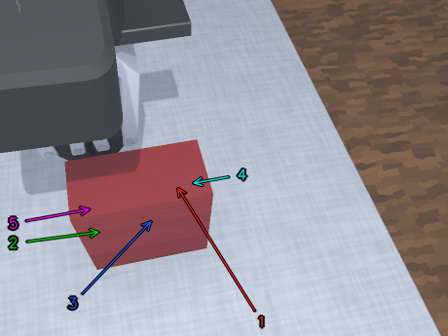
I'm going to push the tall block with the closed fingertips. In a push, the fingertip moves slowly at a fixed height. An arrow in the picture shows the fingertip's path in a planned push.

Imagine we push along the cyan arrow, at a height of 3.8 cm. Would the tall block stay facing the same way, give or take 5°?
Yes.
